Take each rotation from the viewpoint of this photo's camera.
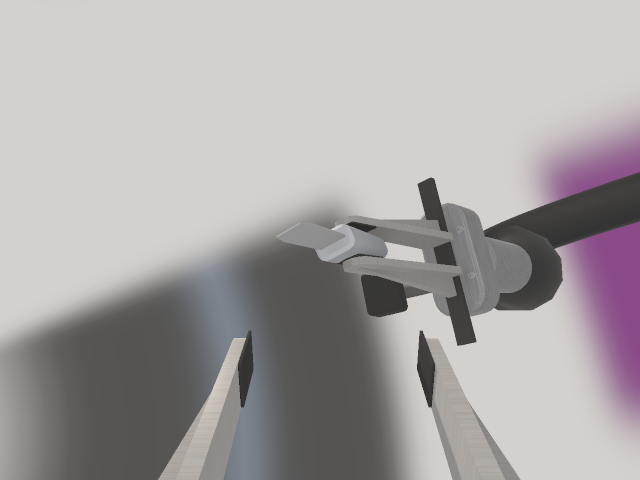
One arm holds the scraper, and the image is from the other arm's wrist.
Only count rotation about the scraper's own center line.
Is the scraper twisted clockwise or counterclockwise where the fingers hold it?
Counterclockwise
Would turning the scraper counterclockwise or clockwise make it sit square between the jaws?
Clockwise
